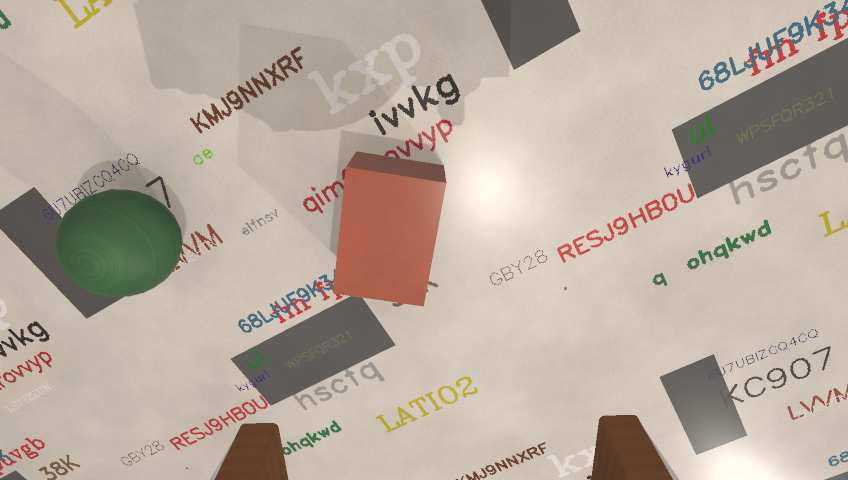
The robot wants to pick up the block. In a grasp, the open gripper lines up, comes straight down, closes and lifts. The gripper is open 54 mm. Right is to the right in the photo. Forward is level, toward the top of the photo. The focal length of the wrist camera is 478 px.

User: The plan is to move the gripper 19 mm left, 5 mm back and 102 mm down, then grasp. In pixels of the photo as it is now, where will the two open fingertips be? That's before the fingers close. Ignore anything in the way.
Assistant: (310, 253) and (453, 249)

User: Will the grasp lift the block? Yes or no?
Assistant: No

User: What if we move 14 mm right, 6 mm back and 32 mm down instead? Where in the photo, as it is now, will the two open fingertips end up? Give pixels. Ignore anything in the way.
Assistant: (382, 372) and (605, 367)

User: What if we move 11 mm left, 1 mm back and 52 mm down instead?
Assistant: (298, 315) and (492, 310)

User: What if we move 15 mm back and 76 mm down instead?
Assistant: (352, 311) and (513, 307)

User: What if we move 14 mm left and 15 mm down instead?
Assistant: (238, 401) and (501, 395)

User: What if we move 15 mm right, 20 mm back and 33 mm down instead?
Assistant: (387, 416) and (600, 411)

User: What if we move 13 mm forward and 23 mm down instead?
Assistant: (309, 328) and (565, 321)
